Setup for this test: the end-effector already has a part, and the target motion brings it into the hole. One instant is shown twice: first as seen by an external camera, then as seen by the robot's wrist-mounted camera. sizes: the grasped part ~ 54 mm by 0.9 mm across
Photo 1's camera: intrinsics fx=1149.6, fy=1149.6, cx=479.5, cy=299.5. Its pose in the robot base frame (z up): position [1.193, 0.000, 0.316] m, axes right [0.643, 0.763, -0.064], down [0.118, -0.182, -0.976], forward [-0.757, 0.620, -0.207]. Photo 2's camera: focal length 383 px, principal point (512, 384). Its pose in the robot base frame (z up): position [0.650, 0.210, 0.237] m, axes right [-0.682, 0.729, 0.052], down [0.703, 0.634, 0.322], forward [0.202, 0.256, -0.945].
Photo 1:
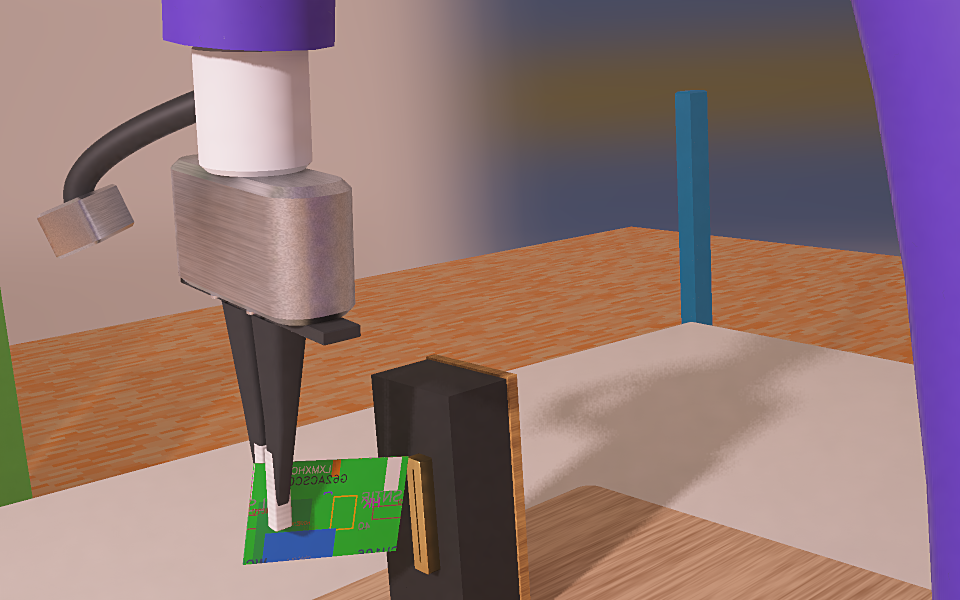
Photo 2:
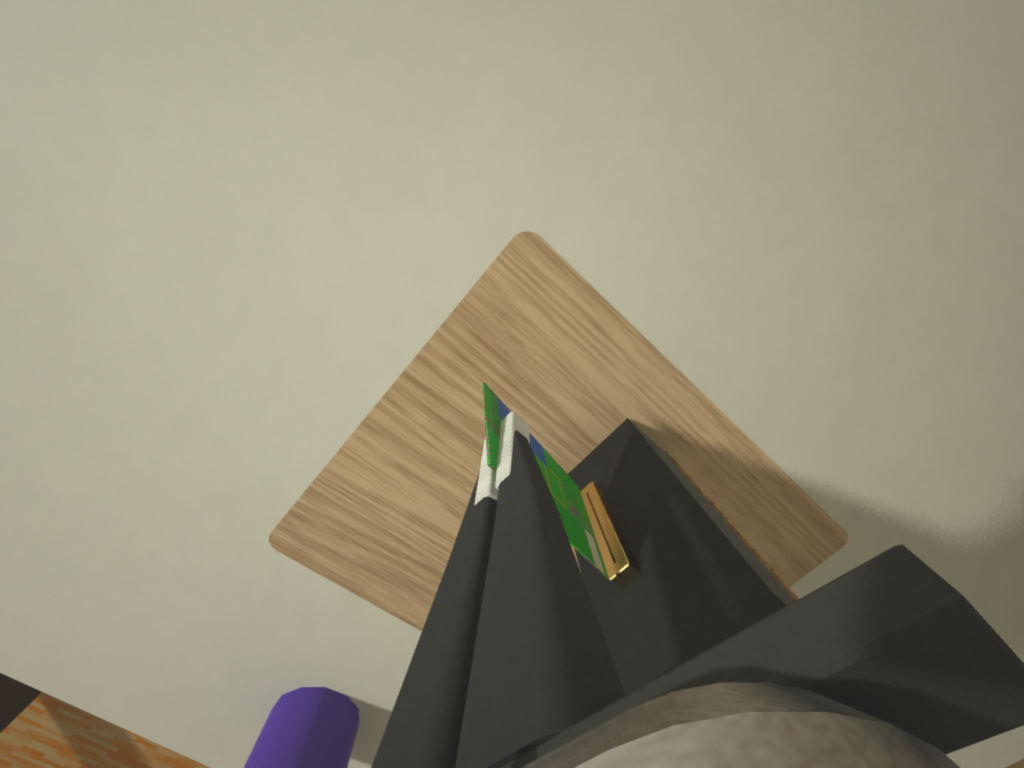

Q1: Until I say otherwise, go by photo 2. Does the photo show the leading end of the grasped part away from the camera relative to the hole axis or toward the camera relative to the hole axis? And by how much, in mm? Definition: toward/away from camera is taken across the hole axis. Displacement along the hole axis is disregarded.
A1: Toward, 9.6 mm
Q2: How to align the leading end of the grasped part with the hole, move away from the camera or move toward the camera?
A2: Away
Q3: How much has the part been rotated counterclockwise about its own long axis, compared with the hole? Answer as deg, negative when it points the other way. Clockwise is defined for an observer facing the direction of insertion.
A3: -5.9
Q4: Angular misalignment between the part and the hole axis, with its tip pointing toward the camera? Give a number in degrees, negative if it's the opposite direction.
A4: -14.0
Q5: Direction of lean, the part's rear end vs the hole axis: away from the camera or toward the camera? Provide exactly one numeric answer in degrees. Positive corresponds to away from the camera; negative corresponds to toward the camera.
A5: -14.0
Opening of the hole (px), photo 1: (416, 516)
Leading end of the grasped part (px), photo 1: (402, 503)
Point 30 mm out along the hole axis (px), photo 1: (371, 533)
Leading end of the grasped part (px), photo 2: (591, 527)
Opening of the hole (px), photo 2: (599, 523)
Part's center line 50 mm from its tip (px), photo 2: (535, 469)
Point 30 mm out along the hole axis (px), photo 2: (558, 491)
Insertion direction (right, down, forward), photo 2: [0.74, 0.63, 0.25]
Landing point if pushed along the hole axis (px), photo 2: (604, 537)
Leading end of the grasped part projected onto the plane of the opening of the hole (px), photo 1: (415, 498)
